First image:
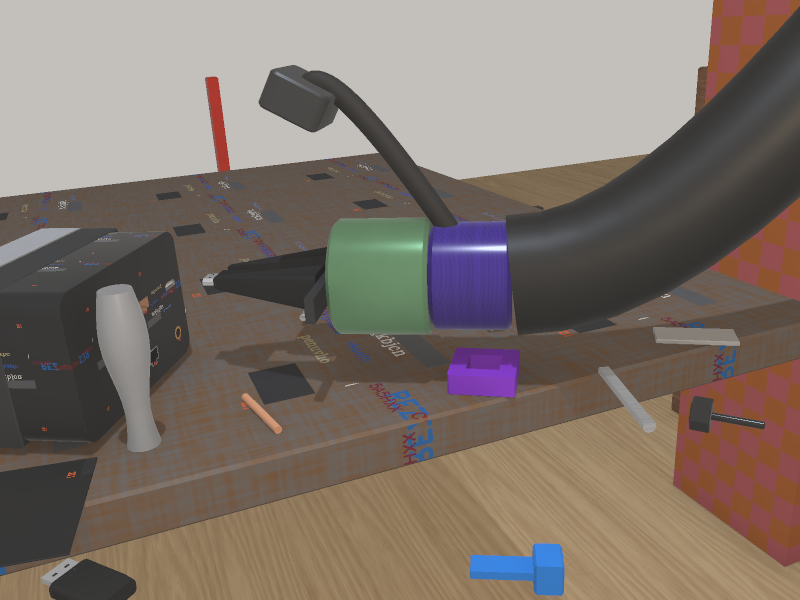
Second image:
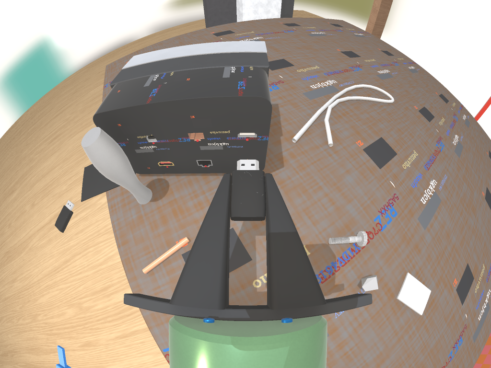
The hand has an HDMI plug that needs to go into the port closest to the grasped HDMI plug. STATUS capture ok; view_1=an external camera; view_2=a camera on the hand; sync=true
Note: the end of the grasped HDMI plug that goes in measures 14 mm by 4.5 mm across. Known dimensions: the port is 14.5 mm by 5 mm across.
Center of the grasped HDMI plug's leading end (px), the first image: (206, 279)
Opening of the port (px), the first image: (170, 284)
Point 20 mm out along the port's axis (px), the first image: (197, 284)
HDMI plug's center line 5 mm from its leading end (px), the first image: (213, 279)
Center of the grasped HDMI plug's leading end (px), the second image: (247, 161)
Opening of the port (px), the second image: (247, 134)
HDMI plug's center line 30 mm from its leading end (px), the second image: (247, 204)
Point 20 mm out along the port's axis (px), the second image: (247, 156)
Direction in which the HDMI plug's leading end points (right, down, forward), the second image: [0.00, -0.88, 0.48]
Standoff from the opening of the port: 0.0266 m
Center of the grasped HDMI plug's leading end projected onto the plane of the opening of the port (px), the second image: (247, 131)
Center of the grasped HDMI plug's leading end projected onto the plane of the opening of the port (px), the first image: (169, 279)
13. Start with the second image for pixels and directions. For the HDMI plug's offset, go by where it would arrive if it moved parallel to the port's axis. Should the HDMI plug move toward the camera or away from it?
away
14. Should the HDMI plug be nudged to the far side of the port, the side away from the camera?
Yes
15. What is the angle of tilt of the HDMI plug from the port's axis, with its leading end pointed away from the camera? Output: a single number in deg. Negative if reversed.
0
